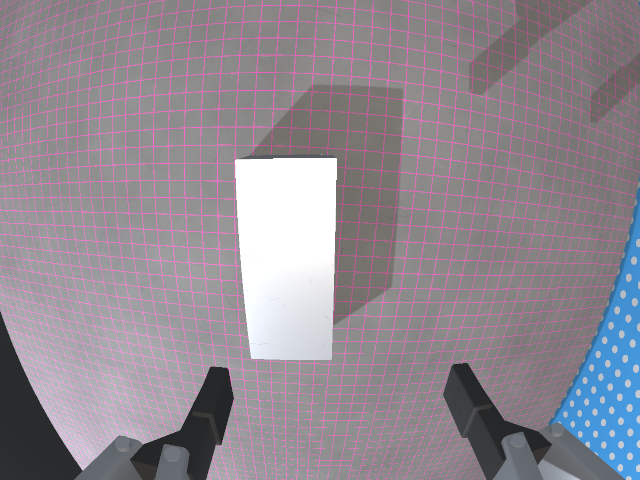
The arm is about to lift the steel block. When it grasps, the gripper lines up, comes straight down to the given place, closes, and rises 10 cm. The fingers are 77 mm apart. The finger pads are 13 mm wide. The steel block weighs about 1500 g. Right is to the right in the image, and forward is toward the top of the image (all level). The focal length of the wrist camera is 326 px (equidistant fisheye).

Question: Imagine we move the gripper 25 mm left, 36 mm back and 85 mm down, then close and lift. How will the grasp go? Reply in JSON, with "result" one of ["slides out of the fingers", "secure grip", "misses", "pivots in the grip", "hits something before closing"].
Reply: {"result": "pivots in the grip"}
